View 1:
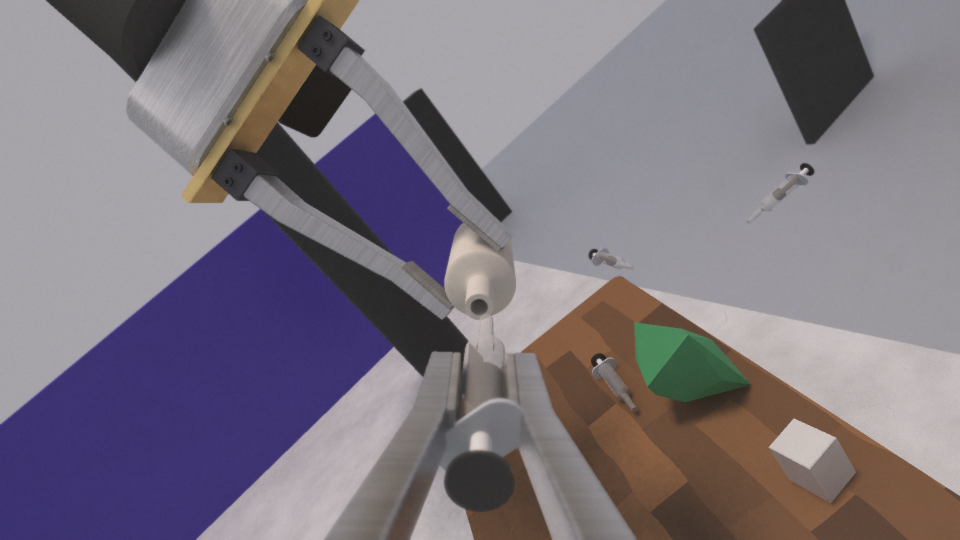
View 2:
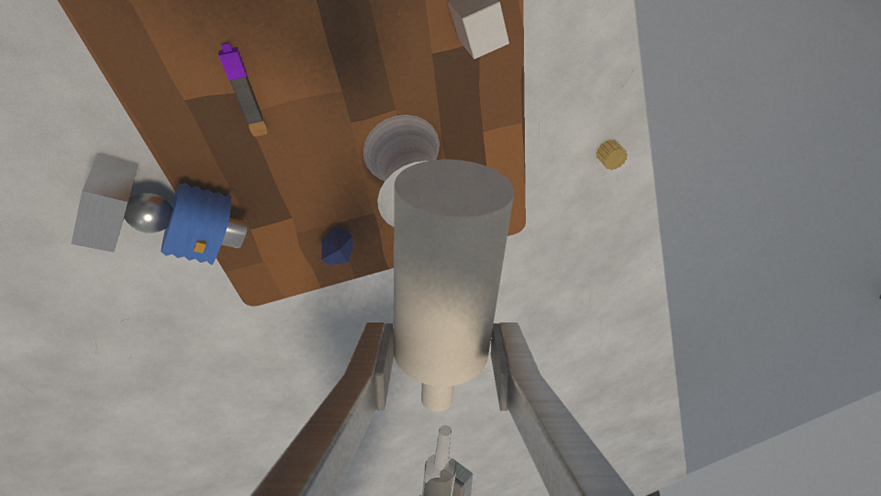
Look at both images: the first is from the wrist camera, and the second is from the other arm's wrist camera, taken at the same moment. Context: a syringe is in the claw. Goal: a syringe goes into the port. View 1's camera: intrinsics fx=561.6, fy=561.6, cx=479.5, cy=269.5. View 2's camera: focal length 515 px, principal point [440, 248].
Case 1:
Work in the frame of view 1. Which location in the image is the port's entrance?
[479, 307]

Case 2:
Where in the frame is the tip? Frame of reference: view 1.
[486, 319]

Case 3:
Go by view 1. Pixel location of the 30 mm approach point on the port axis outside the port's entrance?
[477, 341]

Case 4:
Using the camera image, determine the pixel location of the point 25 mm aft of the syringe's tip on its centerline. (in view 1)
[485, 353]

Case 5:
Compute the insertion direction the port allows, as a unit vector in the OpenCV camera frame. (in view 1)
[0.02, -0.33, 0.94]

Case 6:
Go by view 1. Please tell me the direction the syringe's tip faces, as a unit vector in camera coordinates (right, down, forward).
[0.03, -0.34, 0.94]

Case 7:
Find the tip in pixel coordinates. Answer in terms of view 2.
[445, 430]

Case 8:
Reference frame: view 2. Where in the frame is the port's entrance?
[436, 398]

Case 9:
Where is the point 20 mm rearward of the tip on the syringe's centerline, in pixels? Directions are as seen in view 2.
[441, 461]

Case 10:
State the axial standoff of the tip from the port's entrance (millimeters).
18.6 mm

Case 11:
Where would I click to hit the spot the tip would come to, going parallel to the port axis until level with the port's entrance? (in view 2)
[448, 398]

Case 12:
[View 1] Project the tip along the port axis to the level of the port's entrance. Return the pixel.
[486, 300]

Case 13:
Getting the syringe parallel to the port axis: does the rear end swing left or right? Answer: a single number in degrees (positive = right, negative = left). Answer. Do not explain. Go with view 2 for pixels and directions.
+1

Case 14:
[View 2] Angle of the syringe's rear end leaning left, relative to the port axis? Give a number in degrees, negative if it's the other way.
+1

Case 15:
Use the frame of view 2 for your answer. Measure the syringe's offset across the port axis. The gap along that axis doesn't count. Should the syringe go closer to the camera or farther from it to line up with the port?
Closer

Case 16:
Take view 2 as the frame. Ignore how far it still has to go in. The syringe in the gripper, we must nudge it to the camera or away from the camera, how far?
To the camera, 0.8 mm.
